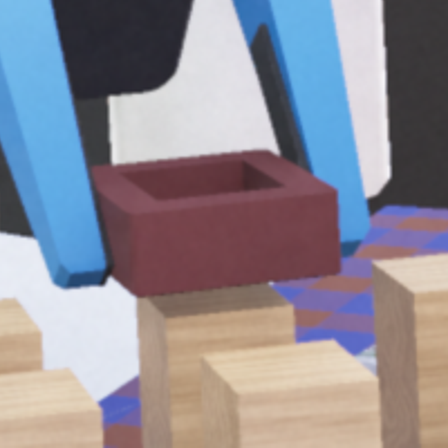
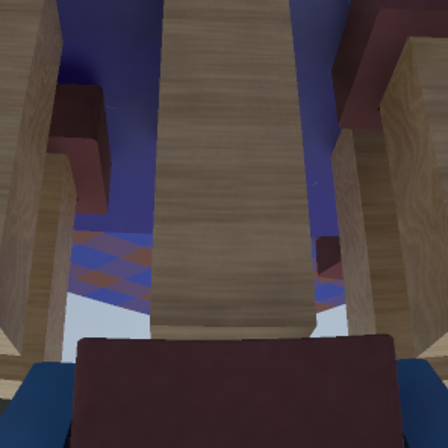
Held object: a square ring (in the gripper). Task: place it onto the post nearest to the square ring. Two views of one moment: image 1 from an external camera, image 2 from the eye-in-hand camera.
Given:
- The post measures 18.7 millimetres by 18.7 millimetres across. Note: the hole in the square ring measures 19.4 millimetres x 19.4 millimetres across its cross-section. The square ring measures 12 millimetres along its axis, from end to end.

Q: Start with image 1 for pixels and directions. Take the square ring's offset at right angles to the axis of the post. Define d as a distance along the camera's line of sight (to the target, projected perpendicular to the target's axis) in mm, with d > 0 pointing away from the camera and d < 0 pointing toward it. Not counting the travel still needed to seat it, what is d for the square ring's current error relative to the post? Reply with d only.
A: 3.7
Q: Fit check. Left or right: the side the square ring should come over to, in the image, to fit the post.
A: Right
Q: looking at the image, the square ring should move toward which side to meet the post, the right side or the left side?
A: the right side
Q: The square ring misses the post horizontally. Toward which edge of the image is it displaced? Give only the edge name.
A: left
